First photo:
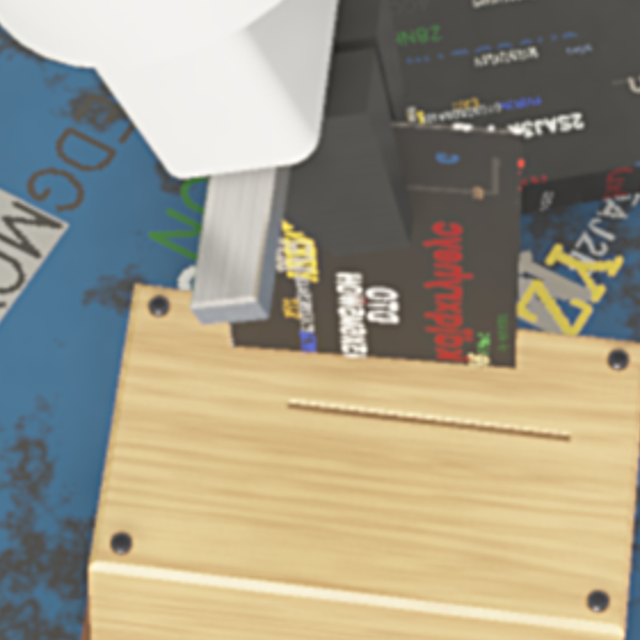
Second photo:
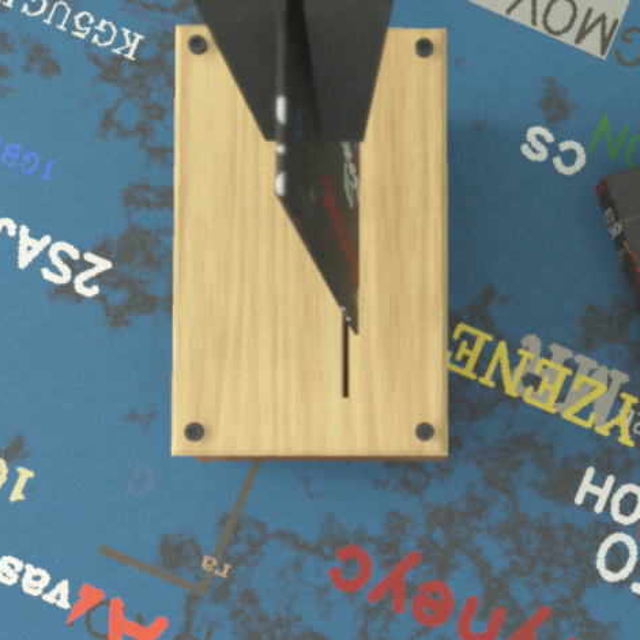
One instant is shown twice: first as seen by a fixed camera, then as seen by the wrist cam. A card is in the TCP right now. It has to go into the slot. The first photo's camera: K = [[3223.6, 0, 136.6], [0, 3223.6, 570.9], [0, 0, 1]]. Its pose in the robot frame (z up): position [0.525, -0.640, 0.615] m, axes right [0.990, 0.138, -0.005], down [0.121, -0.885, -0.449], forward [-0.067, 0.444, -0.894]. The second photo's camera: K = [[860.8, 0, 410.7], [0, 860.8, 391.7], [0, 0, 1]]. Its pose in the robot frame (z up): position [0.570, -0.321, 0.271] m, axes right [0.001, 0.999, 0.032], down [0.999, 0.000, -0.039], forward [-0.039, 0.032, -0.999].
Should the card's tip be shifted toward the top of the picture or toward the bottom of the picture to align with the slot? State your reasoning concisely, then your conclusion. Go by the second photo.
Lower end at (357, 211), slot at (345, 280)
Gap along the axis ≈ 16.3 mm
Pushed straight in, it lands at (359, 228)
Its miss has a component of 51.7 px toward the top of the picture
Scale that way ≈ 4.26 px/mm
Offset = 51.7 / 4.26 = 12.1 mm
Answer: Down
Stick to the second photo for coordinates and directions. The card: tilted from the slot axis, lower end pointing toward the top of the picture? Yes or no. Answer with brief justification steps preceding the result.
Lower end at (357, 211)
50 mm back along its center line: (325, 107)
If it were straight, that would be at (348, 132)
The difference has a component of 25.2 px toward the top of the picture
At about 6.3 px/mm, that's 25.2 / 6.3 = 4.0 mm
Its top leans asin(4.0 / 50) = 5° that way, so its lower end points toward the bottom of the picture
Answer: No
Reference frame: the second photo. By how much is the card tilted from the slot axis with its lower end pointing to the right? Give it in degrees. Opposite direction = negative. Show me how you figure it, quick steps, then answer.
Lower end at (357, 211)
50 mm back along its center line: (325, 107)
If it were straight, that would be at (348, 132)
The difference has a component of 22.6 px to the left
At about 6.39 px/mm, that's 22.6 / 6.39 = 3.5 mm
Its top leans asin(3.5 / 50) = 4° that way, so its lower end points to the right
Answer: 4
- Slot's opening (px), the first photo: (428, 420)
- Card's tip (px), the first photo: (373, 356)
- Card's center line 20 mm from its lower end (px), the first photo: (370, 306)
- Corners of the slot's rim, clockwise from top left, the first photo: (292, 401), (566, 433), (566, 440), (291, 408)
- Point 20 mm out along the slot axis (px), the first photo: (436, 368)
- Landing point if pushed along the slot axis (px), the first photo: (368, 399)
